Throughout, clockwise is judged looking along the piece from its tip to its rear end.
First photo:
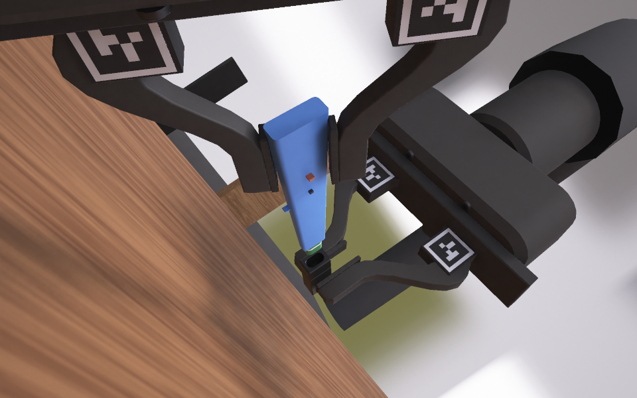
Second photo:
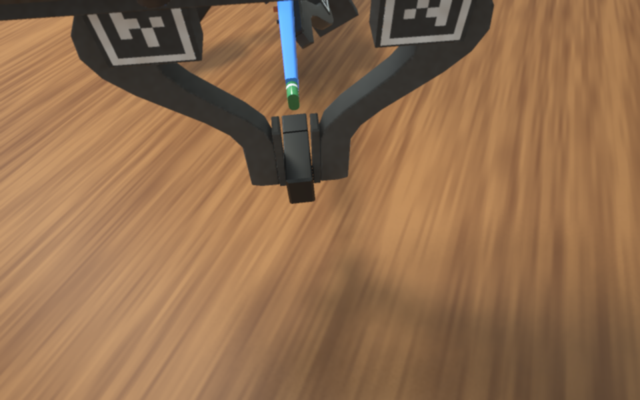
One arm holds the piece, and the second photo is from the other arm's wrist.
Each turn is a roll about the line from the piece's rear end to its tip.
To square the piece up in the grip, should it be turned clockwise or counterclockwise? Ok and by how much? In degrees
Counterclockwise, 27.9°
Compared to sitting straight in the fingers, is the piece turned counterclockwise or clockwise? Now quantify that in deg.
Clockwise, 27.9°
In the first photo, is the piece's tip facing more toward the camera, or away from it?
Away
